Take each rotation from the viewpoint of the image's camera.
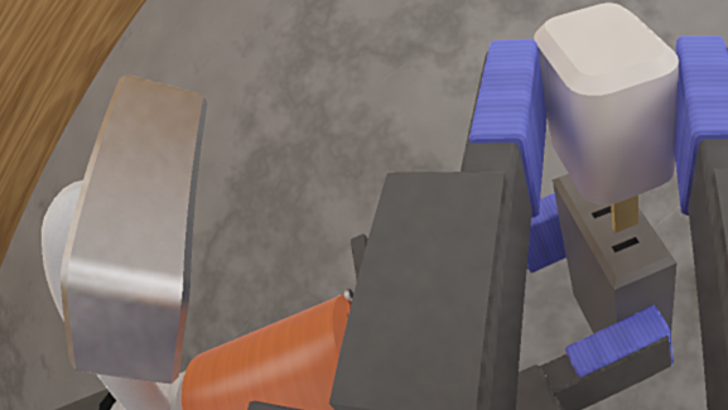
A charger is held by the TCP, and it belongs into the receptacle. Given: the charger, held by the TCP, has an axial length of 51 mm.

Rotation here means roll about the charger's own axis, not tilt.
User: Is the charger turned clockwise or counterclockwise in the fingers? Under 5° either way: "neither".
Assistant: Counterclockwise
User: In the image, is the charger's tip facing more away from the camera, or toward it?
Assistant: Away
